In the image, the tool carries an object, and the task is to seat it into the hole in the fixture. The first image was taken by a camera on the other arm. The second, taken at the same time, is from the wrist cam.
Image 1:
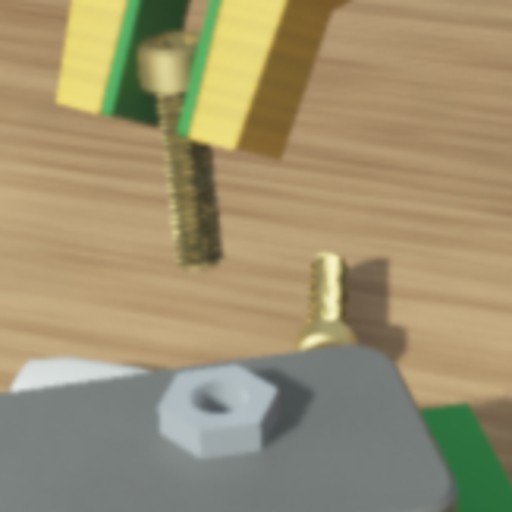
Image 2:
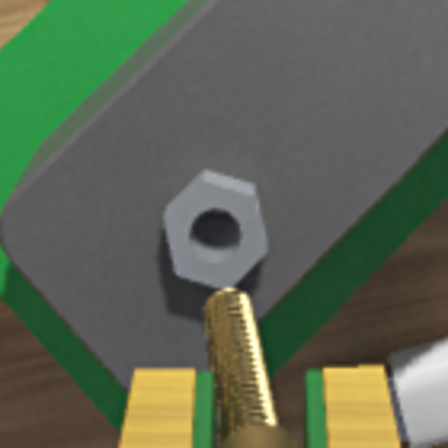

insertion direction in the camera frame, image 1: [0.08, 0.93, 0.36]
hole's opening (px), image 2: (215, 235)
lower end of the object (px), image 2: (226, 312)
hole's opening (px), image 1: (218, 397)
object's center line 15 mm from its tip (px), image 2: (245, 411)
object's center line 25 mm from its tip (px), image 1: (178, 58)
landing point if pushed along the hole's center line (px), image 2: (230, 242)
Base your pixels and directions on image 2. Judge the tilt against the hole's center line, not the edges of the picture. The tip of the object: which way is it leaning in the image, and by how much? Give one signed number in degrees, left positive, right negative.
9.5°
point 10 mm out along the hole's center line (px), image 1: (214, 325)
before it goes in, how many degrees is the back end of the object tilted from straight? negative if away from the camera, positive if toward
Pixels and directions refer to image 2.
-7.7°
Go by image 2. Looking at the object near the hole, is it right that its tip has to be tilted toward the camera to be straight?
No
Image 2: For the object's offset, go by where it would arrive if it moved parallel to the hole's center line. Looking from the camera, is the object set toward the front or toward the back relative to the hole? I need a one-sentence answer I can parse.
It is set toward the back.
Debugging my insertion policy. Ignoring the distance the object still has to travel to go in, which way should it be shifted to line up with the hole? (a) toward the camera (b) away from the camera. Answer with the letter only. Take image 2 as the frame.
a
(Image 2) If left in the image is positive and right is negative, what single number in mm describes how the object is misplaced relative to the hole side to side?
-2.1 mm
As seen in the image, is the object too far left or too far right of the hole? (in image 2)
Too far right
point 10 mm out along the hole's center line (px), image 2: (211, 272)
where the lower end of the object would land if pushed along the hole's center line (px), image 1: (207, 388)
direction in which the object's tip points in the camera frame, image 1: [0.12, 0.98, 0.15]
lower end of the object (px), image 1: (200, 262)
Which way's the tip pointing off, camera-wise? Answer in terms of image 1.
Toward the camera.
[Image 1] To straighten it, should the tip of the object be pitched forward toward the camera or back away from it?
The tip should be pitched back away from the camera.
